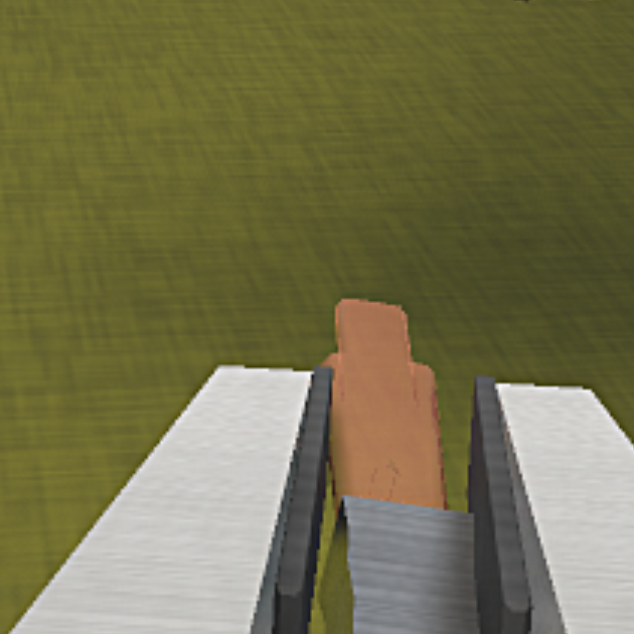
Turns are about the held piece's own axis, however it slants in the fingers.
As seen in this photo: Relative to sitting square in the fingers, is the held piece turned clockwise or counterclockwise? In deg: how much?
9° clockwise
